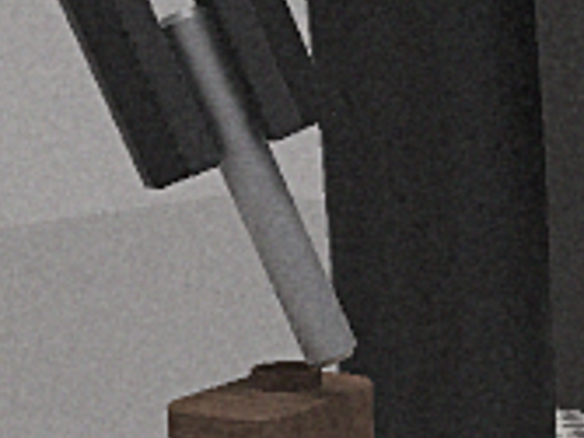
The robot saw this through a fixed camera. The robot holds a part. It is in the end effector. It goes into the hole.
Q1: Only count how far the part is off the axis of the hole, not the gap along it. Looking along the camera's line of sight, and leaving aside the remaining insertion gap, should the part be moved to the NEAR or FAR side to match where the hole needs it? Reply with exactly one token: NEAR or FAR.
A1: FAR
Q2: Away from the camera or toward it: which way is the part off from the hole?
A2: toward
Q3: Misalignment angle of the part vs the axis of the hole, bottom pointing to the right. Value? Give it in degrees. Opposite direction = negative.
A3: 22
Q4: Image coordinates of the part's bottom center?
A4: (335, 360)
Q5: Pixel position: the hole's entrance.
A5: (285, 368)
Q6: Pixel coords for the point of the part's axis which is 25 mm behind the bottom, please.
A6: (277, 231)
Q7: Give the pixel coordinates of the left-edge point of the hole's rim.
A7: (257, 369)
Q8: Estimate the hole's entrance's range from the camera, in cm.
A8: 39.0 cm
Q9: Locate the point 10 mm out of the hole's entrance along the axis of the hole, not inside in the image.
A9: (283, 314)
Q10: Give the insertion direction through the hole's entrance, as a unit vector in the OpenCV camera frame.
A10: [-0.01, 0.97, 0.25]
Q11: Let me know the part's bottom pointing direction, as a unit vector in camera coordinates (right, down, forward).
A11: [0.36, 0.89, 0.27]
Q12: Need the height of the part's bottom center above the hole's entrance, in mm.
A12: 3.1
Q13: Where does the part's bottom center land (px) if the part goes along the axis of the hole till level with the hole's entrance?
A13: (335, 377)
